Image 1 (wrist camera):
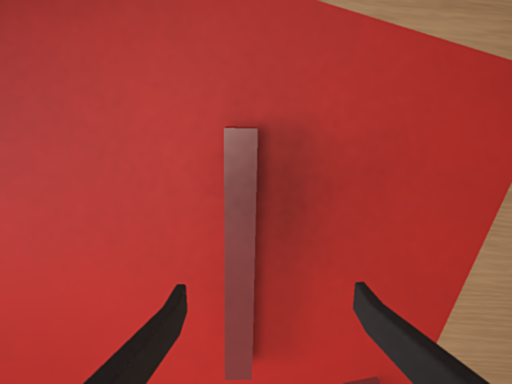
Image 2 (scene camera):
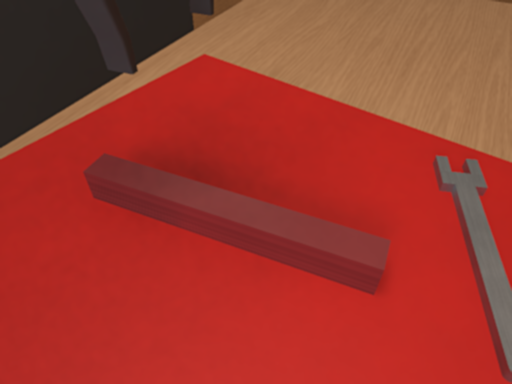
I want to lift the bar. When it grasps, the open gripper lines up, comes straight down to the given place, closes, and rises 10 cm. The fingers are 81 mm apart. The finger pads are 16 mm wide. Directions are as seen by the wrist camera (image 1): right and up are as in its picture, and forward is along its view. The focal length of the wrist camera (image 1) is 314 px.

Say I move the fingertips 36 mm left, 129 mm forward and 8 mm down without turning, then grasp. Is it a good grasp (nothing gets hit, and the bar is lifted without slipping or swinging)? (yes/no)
yes

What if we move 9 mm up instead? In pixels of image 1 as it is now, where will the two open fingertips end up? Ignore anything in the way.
(186, 279) and (353, 277)

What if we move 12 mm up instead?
(186, 274) and (353, 272)

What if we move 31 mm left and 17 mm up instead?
(122, 262) and (290, 260)

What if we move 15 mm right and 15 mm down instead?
(217, 330) and (383, 327)
